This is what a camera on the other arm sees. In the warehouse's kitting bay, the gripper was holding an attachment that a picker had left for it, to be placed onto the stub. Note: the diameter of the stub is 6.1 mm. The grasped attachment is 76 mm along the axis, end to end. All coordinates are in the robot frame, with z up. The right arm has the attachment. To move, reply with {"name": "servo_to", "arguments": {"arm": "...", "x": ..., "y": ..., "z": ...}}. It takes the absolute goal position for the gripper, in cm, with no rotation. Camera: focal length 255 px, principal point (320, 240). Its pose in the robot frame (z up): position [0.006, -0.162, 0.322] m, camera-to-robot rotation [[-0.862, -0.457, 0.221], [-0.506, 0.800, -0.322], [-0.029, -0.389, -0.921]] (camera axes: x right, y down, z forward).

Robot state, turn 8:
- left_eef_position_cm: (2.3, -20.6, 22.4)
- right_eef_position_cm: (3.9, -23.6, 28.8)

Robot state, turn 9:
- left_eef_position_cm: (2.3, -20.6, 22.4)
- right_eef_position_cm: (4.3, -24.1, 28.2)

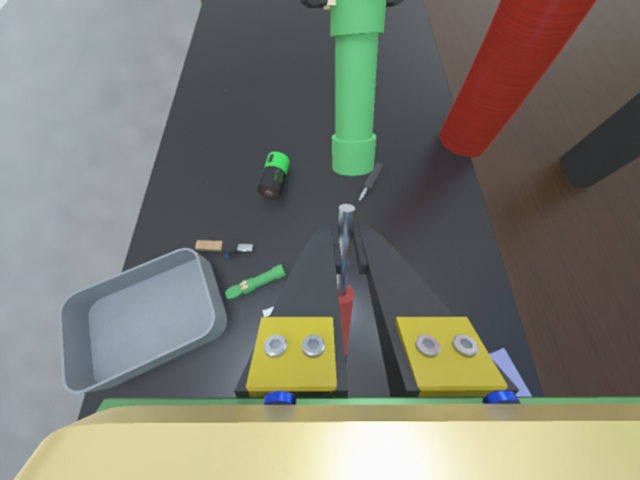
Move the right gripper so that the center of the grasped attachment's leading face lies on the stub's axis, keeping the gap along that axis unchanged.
{"name": "servo_to", "arguments": {"arm": "right", "x": 4.1, "y": -23.4, "z": 28.7}}
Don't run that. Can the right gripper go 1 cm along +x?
{"name": "servo_to", "arguments": {"arm": "right", "x": 5.3, "y": -24.1, "z": 28.2}}
